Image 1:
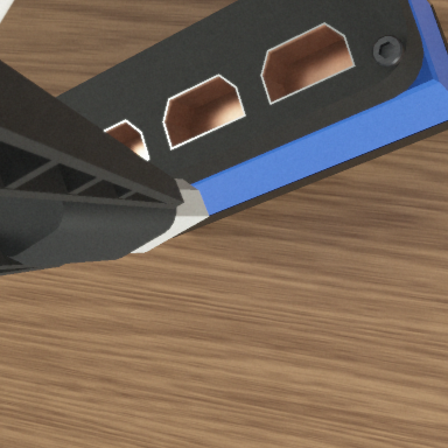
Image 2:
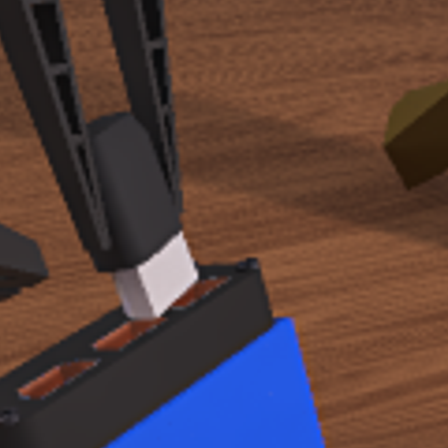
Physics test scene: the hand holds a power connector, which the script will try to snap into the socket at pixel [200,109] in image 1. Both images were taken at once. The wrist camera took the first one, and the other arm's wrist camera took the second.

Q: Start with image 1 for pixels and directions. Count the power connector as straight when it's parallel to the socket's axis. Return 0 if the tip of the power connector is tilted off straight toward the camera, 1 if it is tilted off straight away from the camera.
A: 0

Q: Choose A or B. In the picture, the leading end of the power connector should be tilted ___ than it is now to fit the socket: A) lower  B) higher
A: A

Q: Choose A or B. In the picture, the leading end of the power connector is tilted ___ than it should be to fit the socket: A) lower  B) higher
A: B

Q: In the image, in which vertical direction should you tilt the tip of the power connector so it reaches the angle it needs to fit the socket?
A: Down

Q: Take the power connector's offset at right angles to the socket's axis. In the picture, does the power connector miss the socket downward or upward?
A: It misses downward in the picture.

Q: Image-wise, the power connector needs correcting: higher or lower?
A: Higher

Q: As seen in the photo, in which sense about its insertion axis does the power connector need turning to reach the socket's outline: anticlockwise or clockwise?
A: clockwise
